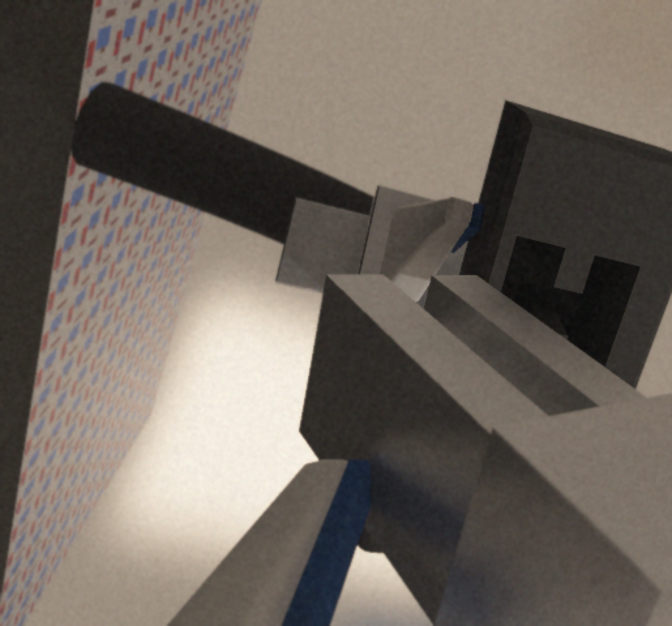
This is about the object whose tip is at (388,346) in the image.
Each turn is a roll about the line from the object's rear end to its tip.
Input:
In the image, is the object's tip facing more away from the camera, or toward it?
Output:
away
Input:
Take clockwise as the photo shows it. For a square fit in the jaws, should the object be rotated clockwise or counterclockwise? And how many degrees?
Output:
counterclockwise, 22°
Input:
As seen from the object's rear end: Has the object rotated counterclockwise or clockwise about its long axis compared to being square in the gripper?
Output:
clockwise
